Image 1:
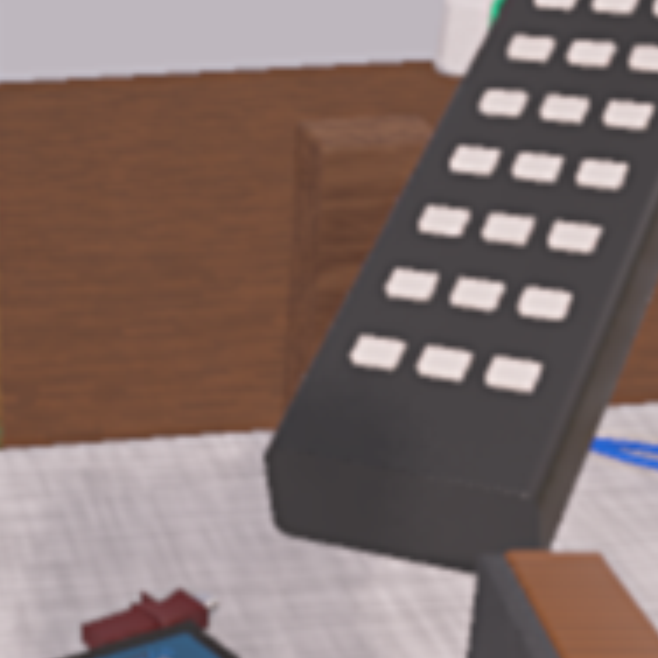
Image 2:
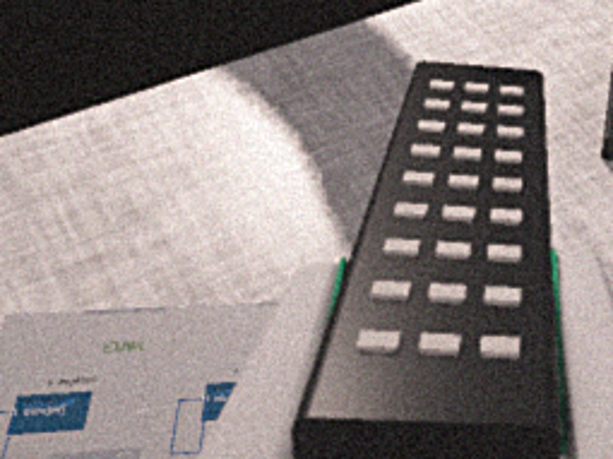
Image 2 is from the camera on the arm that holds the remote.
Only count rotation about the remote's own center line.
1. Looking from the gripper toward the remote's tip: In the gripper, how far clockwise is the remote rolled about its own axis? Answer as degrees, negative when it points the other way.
7

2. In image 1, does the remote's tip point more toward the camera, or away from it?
toward

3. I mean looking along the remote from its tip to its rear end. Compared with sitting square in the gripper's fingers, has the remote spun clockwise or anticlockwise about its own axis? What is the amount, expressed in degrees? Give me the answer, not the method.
anticlockwise, 7°

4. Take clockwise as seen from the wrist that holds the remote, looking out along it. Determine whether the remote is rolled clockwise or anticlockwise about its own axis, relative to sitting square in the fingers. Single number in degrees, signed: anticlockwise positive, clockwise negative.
-7
